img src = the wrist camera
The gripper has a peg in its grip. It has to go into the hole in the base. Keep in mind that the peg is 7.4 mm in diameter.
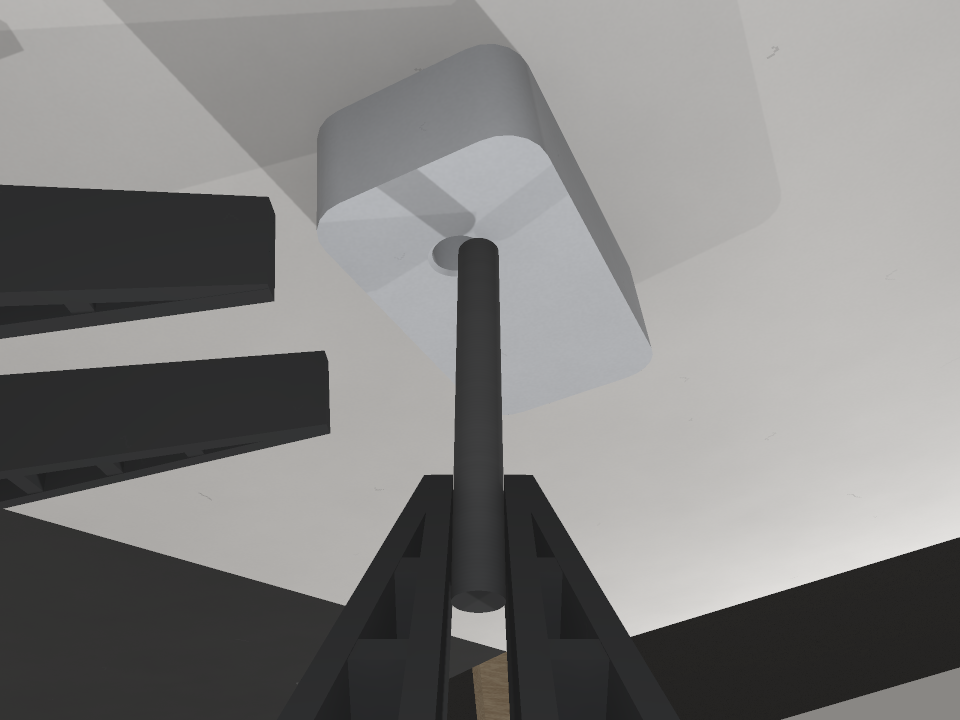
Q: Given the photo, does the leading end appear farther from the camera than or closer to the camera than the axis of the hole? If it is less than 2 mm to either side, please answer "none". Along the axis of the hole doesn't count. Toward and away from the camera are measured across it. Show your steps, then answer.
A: Leading end at (478, 252), hole at (458, 256)
Gap along the axis ≈ 3.0 mm
Pushed straight in, it lands at (476, 240)
Its miss has a component of 13.5 px closer to the camera
Scale that way ≈ 3.63 px/mm
Offset = 13.5 / 3.63 = 3.7 mm
Answer: Closer
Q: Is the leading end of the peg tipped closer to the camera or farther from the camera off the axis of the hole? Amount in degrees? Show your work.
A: If it were straight, the peg would be seen about 48° from end-on
It's seen about 44° from end-on
Its tail end leans 48 - 44 = 4° closer to the camera, so its leading end points farther from the camera
Answer: Farther, 4 degrees
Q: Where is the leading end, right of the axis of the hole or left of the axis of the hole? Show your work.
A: Leading end at (478, 252), hole at (458, 256)
Gap along the axis ≈ 3.0 mm
Pushed straight in, it lands at (476, 240)
Its miss has a component of 20.6 px right
Scale that way ≈ 5.34 px/mm
Offset = 20.6 / 5.34 = 3.9 mm
Answer: Right
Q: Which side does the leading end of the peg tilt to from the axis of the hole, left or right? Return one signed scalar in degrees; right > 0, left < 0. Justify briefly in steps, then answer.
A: Leading end at (478, 252)
50 mm back along its center line: (478, 490)
If it were straight, that would be at (512, 500)
The difference has a component of 32.8 px left
At about 6.73 px/mm, that's 32.8 / 6.73 = 4.9 mm
Its tail end leans asin(4.9 / 50) = 6° that way, so its leading end points right
Answer: 6
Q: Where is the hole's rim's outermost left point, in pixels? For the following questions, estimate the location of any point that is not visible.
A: (432, 259)
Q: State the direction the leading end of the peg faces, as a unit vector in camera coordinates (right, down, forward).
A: [0.00, -0.79, 0.62]
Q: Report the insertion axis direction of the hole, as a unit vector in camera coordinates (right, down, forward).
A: [-0.10, -0.82, 0.56]
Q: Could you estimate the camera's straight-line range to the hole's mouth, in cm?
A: 16.1 cm
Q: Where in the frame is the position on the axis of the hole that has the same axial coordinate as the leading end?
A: (459, 268)
